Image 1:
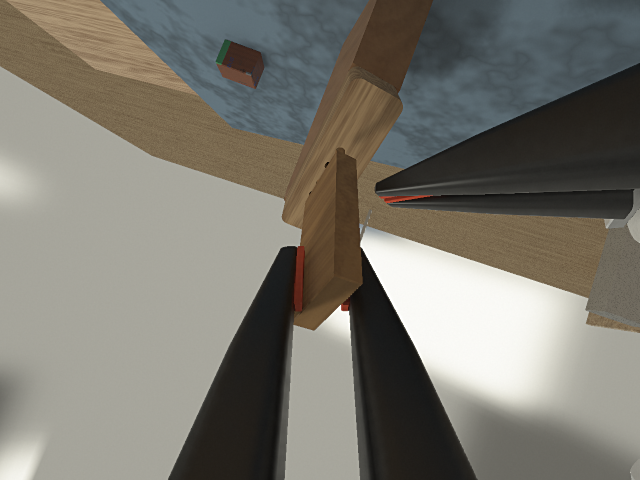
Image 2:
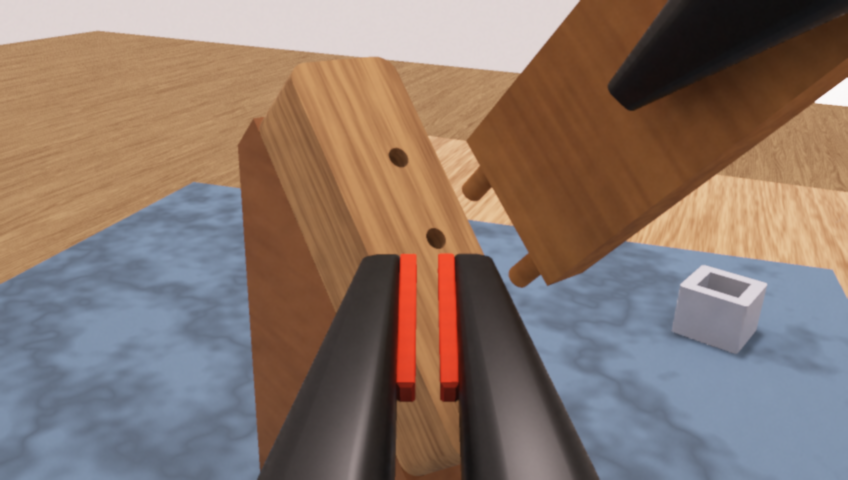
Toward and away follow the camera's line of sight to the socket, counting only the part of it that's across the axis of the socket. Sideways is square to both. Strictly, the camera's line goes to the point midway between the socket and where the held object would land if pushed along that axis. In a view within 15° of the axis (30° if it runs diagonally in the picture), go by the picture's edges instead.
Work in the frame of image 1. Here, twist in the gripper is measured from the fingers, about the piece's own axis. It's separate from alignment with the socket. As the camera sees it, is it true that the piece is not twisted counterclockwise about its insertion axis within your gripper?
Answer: Yes

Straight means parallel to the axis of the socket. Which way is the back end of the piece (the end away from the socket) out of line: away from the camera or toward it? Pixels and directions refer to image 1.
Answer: Away from the camera

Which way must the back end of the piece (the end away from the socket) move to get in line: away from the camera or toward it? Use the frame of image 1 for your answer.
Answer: Toward it

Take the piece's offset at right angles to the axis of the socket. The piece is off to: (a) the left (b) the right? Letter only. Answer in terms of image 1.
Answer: b

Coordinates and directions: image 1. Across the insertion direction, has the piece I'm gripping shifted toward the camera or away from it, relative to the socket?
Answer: It has shifted toward the camera.

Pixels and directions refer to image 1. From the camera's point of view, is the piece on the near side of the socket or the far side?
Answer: The near side.
